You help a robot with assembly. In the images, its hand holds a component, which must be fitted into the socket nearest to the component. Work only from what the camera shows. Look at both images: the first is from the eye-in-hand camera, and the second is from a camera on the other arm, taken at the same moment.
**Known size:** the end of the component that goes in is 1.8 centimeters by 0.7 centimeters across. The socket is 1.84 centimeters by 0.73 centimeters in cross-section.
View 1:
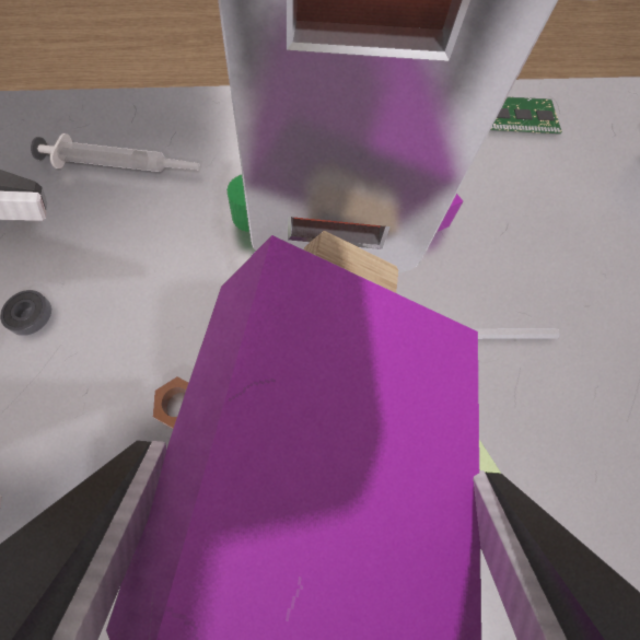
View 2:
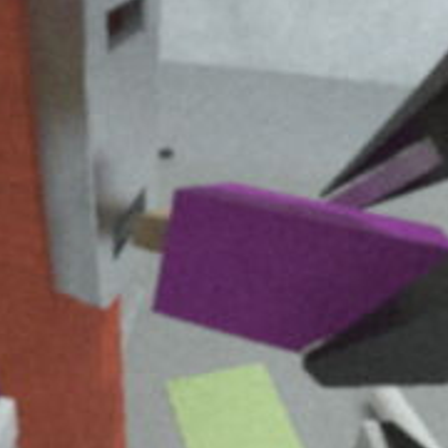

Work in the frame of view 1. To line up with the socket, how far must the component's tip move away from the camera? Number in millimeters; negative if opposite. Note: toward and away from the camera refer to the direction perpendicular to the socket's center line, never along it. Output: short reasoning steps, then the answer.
View 1: tip at (351, 255), socket at (336, 233)
View 2: tip at (148, 225), socket at (130, 221)
Let g be the gap along the axis, d the offset away from view 1's camera, and s the offset to the right in view 1
s ≈ 3.3 mm
In view 1 it looks 4.1 mm out along the axis: 0.84 g + 0.55 d - 0.01 s = 4.1
In view 2 it looks 0.1 mm across the axis (down is positive): 0.75 d - 0.66 s = 0.1
Solving: g = 2.9 mm, d = 3.0 mm
Final answer: -3.0
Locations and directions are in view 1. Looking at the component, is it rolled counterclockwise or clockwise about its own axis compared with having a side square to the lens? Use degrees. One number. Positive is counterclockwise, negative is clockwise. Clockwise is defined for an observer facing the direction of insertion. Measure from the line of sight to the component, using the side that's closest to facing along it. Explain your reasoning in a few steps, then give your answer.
Across its tip, its midline runs from (315, 237) to (386, 271)
Square to the camera, that would run from (309, 248) to (394, 262)
So it's rolled about 29° clockwise
Final answer: -29
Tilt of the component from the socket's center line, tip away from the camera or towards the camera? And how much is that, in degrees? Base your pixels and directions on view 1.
away, 2°
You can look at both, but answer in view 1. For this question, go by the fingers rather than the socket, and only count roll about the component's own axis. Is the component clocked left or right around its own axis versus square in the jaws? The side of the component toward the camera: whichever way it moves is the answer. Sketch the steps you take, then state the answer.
Across its tip, its midline runs from (315, 237) to (386, 271)
Square in the fingers, that would run from (309, 247) to (394, 263)
So it's rolled about 27° right
Final answer: right
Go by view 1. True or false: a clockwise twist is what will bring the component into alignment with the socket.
False
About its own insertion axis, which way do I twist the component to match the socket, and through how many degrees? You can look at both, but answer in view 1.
Counterclockwise, through 27 degrees.
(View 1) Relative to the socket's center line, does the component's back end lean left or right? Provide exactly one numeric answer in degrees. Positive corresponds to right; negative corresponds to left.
-5
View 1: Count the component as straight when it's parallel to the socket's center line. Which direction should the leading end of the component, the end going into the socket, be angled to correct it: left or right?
left
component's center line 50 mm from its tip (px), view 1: (303, 547)
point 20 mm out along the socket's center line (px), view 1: (328, 327)
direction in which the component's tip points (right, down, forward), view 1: [0.22, -0.82, 0.52]
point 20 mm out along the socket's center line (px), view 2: (218, 240)
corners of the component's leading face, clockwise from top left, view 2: (135, 214), (164, 208), (159, 235), (130, 244)
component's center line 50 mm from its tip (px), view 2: (368, 279)
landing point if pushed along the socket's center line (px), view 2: (136, 223)
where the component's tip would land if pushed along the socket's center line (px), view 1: (352, 242)
